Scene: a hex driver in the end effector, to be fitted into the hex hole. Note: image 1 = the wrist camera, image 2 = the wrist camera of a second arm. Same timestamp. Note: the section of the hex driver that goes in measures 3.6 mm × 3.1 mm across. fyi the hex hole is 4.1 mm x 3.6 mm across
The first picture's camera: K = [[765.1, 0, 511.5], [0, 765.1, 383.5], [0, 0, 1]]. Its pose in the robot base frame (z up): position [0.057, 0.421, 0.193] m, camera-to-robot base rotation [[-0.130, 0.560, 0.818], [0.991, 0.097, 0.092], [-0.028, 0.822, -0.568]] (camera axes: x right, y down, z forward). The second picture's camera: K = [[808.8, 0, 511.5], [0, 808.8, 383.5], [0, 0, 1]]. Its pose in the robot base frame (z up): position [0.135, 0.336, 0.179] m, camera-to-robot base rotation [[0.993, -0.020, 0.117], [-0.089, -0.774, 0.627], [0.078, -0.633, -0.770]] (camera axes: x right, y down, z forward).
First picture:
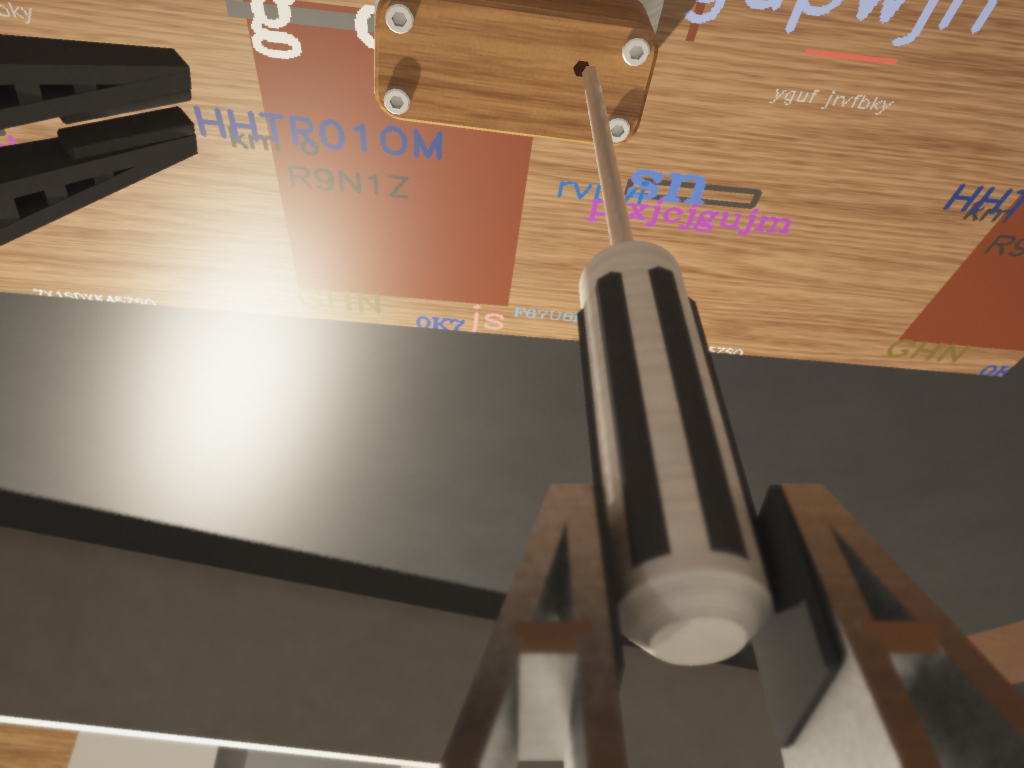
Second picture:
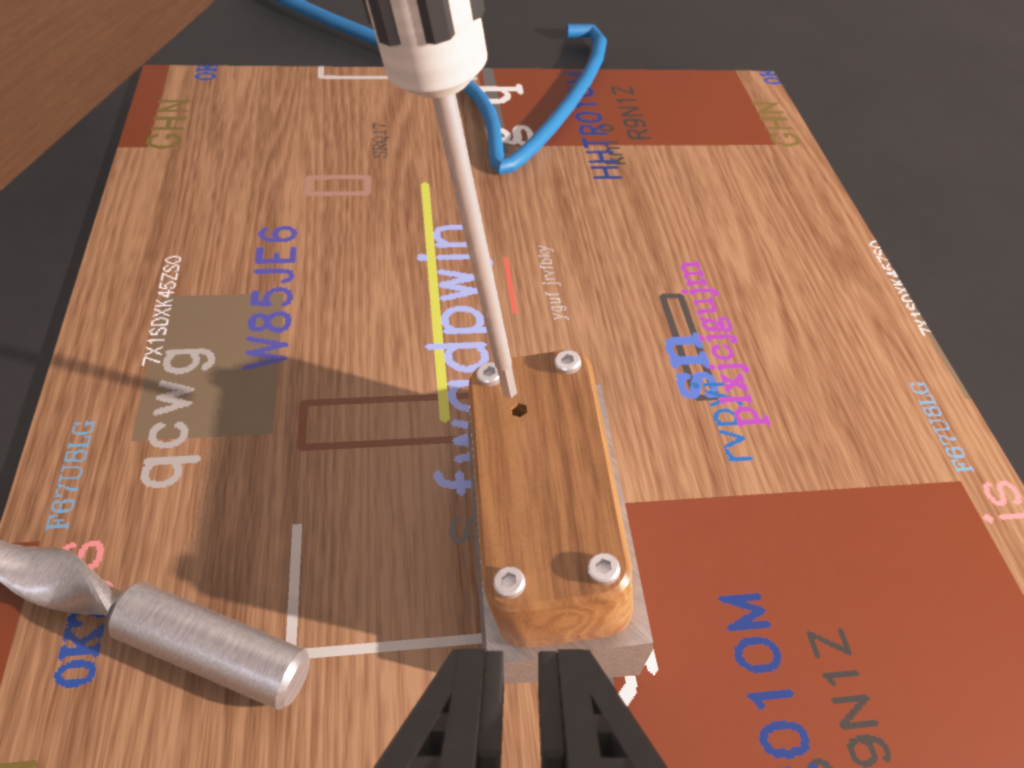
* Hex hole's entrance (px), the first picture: (581, 68)
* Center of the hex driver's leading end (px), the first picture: (590, 72)
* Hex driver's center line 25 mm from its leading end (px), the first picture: (599, 121)
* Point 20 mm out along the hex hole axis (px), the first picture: (588, 105)
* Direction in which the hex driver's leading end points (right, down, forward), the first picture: [0.00, -0.69, 0.73]
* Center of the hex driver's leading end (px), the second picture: (509, 392)
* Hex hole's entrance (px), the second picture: (519, 410)
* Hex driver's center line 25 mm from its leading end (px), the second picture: (492, 316)
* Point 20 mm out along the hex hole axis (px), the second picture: (507, 353)
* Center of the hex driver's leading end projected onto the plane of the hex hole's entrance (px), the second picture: (512, 406)
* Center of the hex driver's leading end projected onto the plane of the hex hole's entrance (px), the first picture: (588, 63)
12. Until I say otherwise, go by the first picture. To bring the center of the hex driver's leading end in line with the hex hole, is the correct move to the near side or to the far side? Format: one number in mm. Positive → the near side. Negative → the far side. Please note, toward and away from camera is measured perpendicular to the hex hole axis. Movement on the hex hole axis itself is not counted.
-0.8
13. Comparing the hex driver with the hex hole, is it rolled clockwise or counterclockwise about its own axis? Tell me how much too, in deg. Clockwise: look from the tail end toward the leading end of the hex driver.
8 degrees counterclockwise
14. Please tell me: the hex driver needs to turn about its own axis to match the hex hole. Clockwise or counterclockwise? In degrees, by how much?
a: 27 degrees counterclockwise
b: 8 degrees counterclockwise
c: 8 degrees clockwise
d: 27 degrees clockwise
c
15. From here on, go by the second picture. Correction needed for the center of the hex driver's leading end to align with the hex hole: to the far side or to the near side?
Near side
